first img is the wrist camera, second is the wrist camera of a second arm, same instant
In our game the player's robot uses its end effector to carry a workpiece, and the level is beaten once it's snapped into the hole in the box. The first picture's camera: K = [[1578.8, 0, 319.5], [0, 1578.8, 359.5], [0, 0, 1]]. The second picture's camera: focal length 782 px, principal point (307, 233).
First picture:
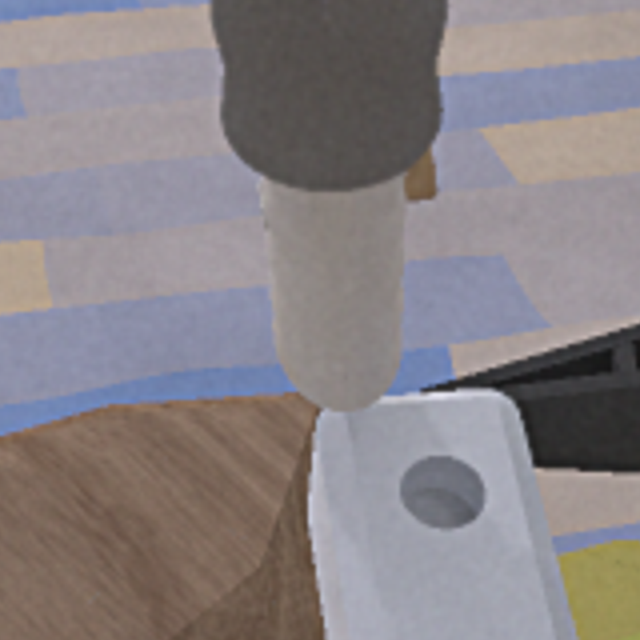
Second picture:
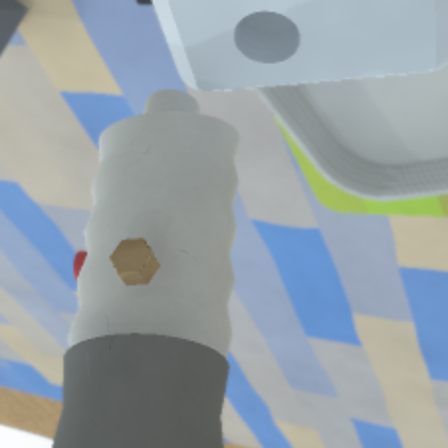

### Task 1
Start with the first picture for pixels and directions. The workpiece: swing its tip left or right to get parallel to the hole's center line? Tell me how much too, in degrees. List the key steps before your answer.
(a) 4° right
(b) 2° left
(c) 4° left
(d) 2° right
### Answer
Tip at (338, 367)
30 mm back along its center line: (331, 114)
If it were straight, that would be at (367, 106)
The difference has a component of 33.1 px left
At about 14.71 px/mm, that's 33.1 / 14.71 = 2.3 mm
Its rear end leans asin(2.3 / 30) = 4° that way, so its tip points right
=> c
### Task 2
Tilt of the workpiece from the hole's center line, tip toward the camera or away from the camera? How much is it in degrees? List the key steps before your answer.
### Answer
Tip at (338, 367)
30 mm back along its center line: (331, 114)
If it were straight, that would be at (367, 106)
The difference has a component of 12.6 px toward the camera
At about 10.43 px/mm, that's 12.6 / 10.43 = 1.2 mm
Its rear end leans asin(1.2 / 30) = 2° that way, so its tip points away from the camera
=> 2° away
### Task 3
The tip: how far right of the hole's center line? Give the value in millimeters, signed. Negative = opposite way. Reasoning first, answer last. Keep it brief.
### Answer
Tip at (338, 367), hole at (443, 491)
Gap along the axis ≈ 1.7 mm
Pushed straight in, it lands at (336, 379)
Its miss has a component of 122.8 px left
Scale that way ≈ 12.18 px/mm
Offset = 122.8 / 12.18 = 10.1 mm
=> -10.1
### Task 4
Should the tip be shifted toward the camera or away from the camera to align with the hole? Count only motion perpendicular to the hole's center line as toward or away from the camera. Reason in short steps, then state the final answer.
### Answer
The first picture: tip at (338, 367), hole at (443, 491)
The second picture: tip at (173, 106), hole at (267, 38)
Let g be the gap along the axis, d the offset away from the first picture's camera, and s the offset to the right in the first picture
s ≈ -10.1 mm
In the first picture it looks 8.1 mm out along the axis: 0.54 g + 0.84 d + 0.06 s = 8.1
In the second picture it looks 8.3 mm out along the axis: 0.66 g - 0.05 d - 0.75 s = 8.3
Solving: g = 1.8 mm, d = 9.2 mm
=> Toward
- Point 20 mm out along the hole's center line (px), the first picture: (476, 340)
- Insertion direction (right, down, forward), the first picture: [-0.06, 0.60, 0.80]
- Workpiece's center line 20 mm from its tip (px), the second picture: (157, 264)
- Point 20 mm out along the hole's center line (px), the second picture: (256, 189)
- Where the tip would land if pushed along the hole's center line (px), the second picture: (174, 95)
